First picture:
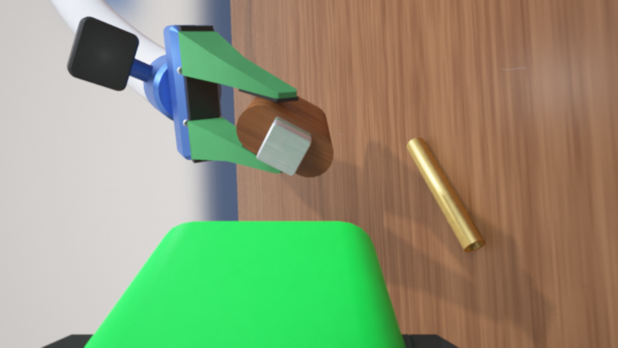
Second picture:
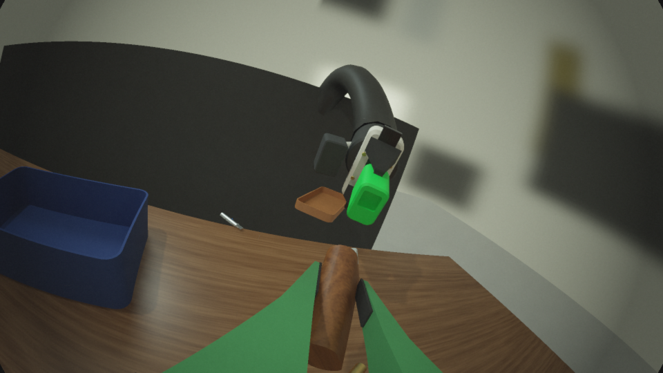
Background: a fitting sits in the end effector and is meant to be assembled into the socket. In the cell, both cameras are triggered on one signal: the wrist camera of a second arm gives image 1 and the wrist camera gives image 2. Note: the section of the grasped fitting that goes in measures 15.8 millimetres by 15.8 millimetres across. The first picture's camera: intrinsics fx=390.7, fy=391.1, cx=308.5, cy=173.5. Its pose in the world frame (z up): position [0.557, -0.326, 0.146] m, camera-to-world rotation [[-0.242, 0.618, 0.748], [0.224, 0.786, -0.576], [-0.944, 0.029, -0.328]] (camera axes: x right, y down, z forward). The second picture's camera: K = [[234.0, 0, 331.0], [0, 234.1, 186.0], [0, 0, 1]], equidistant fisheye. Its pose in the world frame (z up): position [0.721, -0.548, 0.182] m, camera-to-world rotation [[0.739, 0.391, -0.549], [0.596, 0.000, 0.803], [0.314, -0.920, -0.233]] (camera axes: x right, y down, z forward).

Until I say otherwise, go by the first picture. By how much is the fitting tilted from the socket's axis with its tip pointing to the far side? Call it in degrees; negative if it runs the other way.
0
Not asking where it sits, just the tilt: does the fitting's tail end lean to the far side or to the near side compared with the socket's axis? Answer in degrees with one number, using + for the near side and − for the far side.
0
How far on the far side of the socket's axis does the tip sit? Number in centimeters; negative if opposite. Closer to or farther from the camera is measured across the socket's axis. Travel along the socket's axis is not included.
-1.0
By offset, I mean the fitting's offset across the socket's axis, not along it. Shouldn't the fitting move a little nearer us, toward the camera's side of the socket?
No
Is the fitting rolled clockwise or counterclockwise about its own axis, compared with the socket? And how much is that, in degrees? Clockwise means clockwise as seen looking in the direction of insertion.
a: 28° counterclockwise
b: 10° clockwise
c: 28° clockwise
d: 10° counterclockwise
a
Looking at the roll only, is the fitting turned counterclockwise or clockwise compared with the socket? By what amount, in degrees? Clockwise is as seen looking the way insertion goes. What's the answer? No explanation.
counterclockwise, 28°
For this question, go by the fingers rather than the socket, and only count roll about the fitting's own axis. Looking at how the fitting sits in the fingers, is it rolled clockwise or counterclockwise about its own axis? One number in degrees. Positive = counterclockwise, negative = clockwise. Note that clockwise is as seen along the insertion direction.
+28
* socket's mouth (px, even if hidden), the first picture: [242, 276]
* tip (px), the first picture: [283, 150]
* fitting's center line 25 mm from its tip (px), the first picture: [287, 134]
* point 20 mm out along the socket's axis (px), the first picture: [254, 232]
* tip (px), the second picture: [346, 255]
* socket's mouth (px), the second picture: [369, 201]
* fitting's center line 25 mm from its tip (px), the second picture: [339, 284]
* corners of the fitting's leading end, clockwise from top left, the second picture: [334, 247], [356, 248], [358, 263], [337, 262]
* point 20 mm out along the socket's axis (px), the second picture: [367, 214]
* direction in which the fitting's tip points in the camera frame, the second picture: [0.21, -0.49, 0.85]
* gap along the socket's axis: 6.8 cm
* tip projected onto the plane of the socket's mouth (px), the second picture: [358, 201]
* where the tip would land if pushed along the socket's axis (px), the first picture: [263, 241]
